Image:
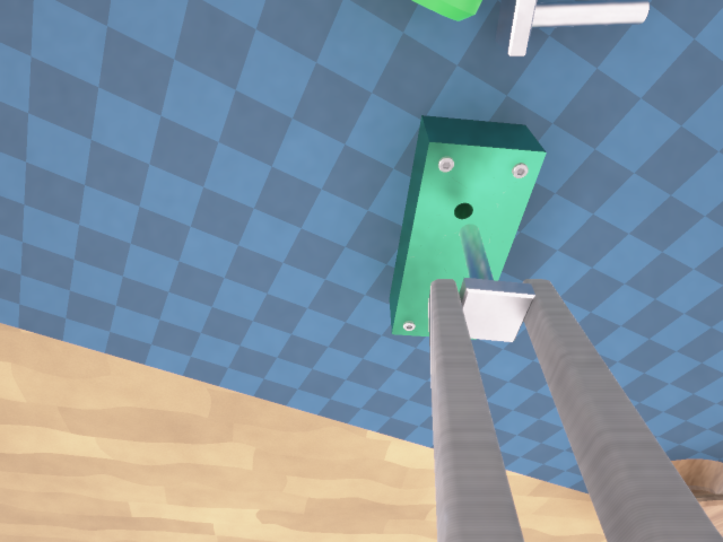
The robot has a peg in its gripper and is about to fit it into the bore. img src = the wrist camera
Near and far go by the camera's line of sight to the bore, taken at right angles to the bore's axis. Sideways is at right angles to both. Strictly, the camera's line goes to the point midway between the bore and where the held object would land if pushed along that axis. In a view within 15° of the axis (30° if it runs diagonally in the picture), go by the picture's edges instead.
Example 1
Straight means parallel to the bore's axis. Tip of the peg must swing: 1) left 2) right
1
